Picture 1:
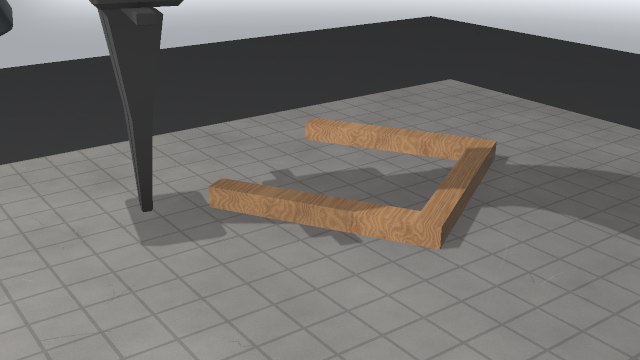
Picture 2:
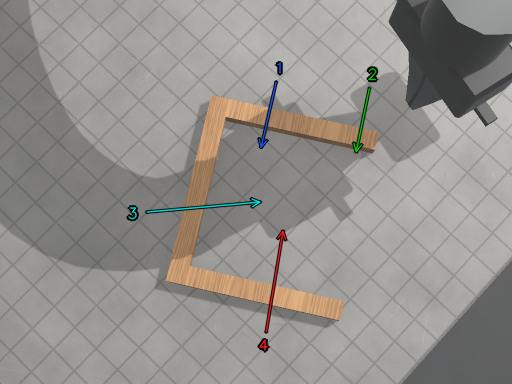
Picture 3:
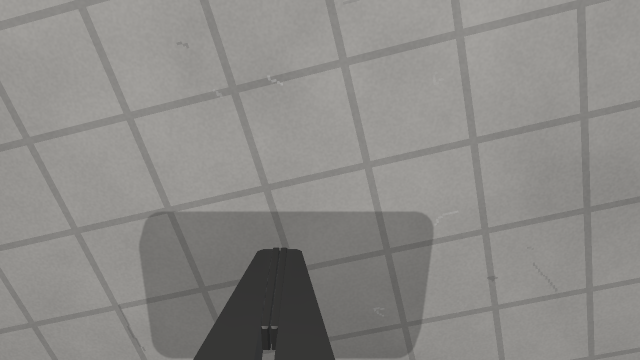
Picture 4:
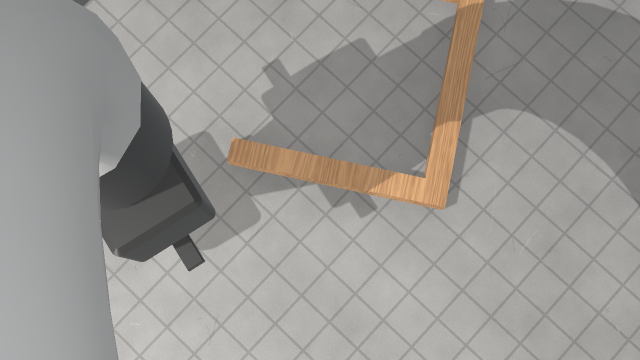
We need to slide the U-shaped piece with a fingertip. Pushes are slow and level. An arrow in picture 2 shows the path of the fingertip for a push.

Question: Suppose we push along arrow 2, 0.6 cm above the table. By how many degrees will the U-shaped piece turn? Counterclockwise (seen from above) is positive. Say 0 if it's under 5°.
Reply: -8
